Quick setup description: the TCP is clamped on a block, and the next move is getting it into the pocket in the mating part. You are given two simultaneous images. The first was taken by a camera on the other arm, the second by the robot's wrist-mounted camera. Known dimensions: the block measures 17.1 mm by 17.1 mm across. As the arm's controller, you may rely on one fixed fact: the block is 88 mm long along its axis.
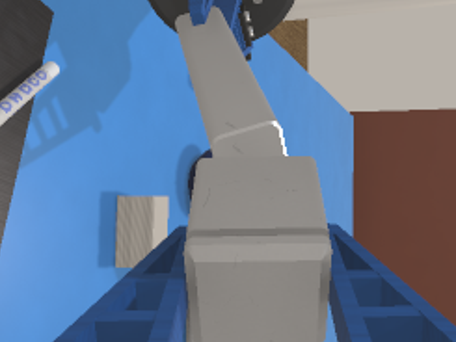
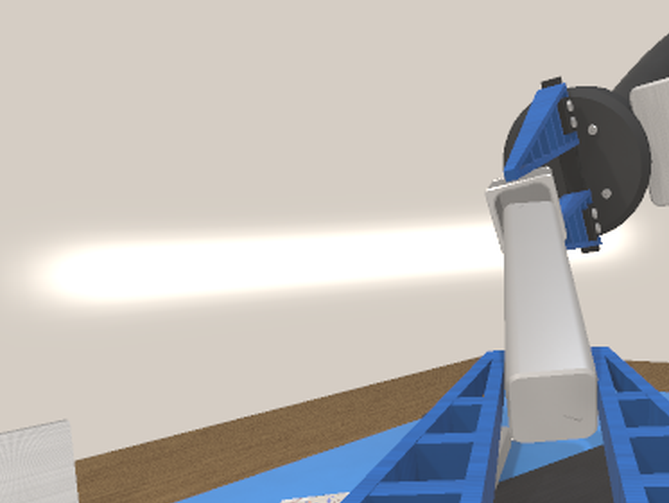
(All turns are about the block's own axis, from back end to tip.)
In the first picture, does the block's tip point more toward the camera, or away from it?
Toward
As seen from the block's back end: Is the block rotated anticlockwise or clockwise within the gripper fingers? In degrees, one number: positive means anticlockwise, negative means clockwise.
1
